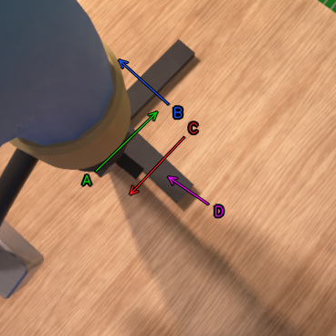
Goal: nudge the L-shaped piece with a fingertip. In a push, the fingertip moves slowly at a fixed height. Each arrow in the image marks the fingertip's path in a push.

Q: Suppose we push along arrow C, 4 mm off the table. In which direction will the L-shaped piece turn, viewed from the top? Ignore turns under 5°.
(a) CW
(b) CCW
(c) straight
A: a
